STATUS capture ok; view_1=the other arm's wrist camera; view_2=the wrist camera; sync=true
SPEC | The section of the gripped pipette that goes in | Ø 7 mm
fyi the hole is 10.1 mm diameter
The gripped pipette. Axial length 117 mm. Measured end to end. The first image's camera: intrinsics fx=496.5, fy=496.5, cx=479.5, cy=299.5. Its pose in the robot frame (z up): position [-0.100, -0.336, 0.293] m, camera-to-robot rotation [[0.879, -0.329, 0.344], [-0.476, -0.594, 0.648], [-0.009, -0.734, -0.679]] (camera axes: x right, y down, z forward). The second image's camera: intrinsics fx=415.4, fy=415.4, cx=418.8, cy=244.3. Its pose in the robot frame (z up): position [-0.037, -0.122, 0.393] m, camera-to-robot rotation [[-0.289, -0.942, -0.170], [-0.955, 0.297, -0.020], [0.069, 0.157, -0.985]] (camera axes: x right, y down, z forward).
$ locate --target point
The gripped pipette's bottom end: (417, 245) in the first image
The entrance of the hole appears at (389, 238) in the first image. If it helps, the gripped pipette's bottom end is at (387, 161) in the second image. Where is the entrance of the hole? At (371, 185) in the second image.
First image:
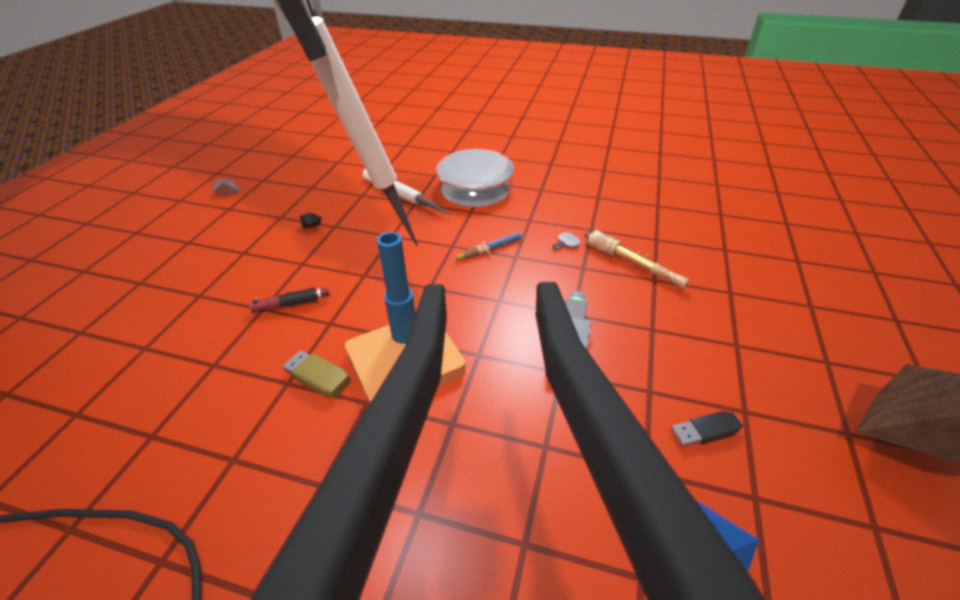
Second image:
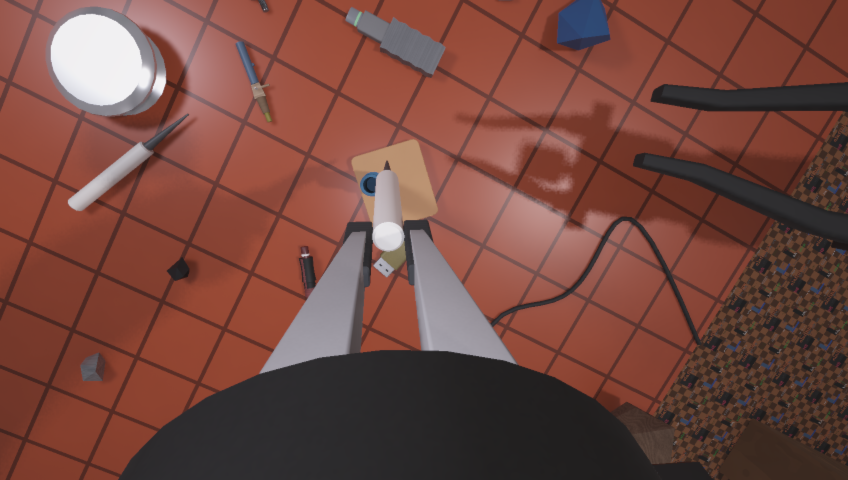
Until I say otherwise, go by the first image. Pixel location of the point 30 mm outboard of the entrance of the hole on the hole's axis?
(381, 191)

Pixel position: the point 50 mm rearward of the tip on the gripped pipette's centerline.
(379, 168)

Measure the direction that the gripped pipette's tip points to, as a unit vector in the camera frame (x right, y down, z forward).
[0.28, 0.66, 0.70]

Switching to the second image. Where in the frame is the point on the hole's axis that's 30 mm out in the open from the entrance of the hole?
(368, 186)

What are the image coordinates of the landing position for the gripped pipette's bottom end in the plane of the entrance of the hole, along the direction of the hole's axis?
(387, 161)

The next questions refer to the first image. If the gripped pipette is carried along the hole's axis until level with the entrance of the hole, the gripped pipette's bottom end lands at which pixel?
(417, 245)

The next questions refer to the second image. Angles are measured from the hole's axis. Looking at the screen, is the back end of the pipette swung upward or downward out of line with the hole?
downward

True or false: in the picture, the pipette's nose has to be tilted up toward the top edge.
False

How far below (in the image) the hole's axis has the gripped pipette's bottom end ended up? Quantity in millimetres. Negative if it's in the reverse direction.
-14.6

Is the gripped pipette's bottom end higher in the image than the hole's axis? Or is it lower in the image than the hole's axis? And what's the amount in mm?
Higher, 14.6 mm

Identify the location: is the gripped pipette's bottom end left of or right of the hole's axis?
Right

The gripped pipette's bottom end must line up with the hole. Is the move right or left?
Left
